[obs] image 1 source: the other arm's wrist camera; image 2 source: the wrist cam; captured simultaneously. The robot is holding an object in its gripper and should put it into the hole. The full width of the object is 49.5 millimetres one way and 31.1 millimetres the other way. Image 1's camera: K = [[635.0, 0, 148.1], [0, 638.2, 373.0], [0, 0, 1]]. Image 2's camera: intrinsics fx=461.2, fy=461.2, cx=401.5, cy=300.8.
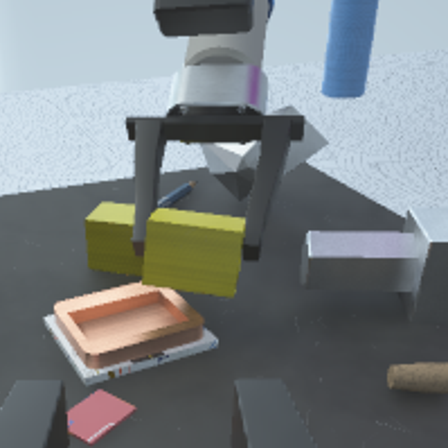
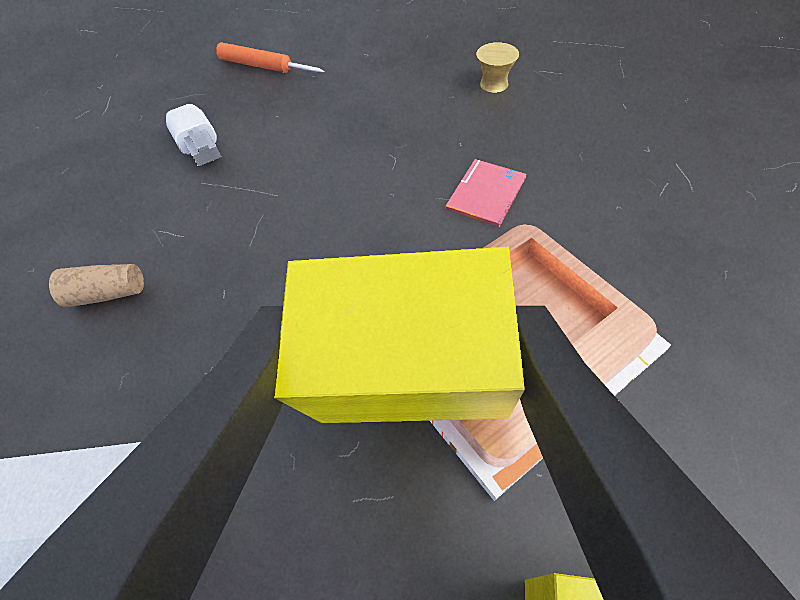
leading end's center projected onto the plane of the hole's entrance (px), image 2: [413, 380]
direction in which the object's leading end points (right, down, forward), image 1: [-0.08, 0.89, 0.45]
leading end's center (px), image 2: [412, 363]
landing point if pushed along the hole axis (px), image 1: [190, 301]
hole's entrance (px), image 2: [511, 315]
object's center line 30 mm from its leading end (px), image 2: [398, 327]

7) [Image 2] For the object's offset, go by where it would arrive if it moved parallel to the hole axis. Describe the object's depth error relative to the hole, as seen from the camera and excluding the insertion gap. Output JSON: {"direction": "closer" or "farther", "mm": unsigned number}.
{"direction": "closer", "mm": 27}
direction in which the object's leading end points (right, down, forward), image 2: [0.12, 0.39, 0.91]
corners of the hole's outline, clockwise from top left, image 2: [406, 322], [531, 237], [618, 307], [486, 412]
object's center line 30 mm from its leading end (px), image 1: [197, 228]
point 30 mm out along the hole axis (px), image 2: [527, 256]
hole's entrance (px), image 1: [127, 316]
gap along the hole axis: 11 mm

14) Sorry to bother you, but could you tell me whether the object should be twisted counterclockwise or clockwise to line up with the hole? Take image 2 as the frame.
Counterclockwise

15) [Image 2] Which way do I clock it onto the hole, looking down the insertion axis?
Counterclockwise

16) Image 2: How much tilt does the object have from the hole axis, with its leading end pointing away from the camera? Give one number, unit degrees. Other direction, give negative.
11

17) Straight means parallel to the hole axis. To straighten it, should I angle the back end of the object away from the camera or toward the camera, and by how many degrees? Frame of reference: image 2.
Away from the camera, 11 degrees
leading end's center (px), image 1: [191, 282]
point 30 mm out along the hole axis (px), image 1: [125, 266]

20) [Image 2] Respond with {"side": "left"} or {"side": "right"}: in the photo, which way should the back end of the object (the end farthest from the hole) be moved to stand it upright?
{"side": "right"}

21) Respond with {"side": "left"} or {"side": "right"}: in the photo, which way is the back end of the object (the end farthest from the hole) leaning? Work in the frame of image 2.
{"side": "left"}
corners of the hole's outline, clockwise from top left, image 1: [67, 312], [158, 289], [189, 319], [92, 346]

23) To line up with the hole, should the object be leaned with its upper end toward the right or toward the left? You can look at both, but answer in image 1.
Its upper end should be leaned toward the left.

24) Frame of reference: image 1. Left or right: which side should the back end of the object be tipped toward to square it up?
Left

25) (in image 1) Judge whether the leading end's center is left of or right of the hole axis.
right
